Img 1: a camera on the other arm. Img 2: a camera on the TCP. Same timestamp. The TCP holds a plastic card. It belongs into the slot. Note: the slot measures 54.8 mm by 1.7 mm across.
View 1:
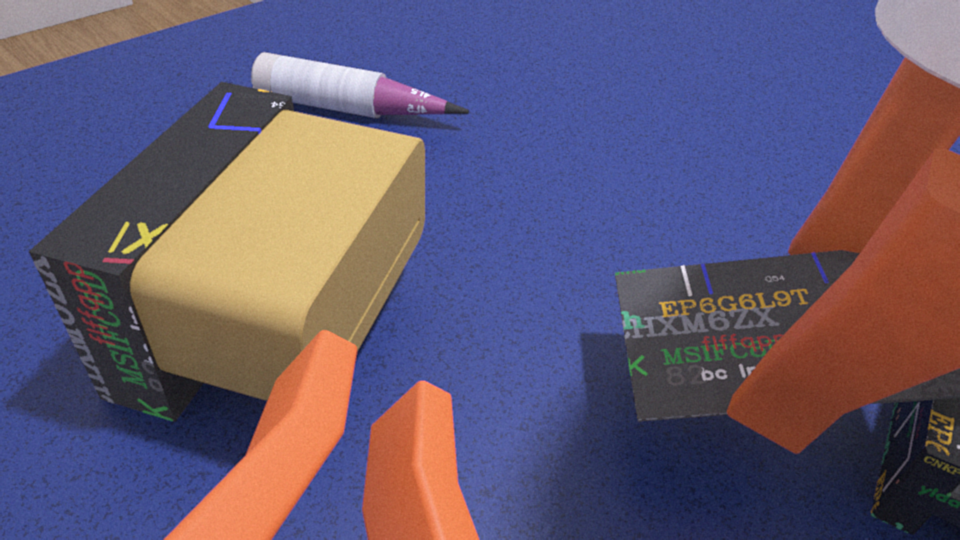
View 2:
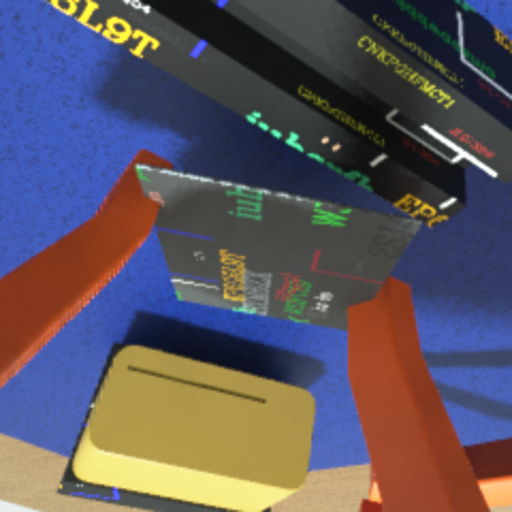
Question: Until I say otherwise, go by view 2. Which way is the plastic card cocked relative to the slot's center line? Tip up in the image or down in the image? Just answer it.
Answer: up
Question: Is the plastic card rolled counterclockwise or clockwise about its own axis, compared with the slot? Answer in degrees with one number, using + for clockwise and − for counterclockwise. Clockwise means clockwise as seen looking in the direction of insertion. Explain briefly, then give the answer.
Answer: Across its tip, its midline runs from (183, 299) to (348, 329)
Matched to the slot, that would run from (183, 299) to (348, 329)
So it's rolled about 0°
=> 0
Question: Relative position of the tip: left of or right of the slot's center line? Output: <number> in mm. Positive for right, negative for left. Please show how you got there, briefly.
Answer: Tip at (266, 314), slot at (199, 384)
Gap along the axis ≈ 70.5 mm
Pushed straight in, it lands at (206, 388)
Its miss has a component of 7.5 px right
Scale that way ≈ 2.59 px/mm
Offset = 7.5 / 2.59 = 2.9 mm
=> 2.9
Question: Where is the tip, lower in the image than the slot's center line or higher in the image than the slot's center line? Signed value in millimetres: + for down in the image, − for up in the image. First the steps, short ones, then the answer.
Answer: Tip at (266, 314), slot at (199, 384)
Gap along the axis ≈ 70.5 mm
Pushed straight in, it lands at (206, 388)
Its miss has a component of 2.9 px down in the image
Scale that way ≈ 2.66 px/mm
Offset = 2.9 / 2.66 = 1.1 mm
=> 1.1
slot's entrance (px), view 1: (387, 274)
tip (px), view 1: (625, 339)
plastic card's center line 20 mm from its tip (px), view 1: (700, 333)
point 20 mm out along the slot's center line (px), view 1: (452, 291)
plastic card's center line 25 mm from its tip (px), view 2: (269, 290)
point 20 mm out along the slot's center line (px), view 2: (213, 366)
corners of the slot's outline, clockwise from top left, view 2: (130, 365), (264, 398), (263, 402), (128, 369)
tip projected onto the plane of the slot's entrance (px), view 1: (383, 279)
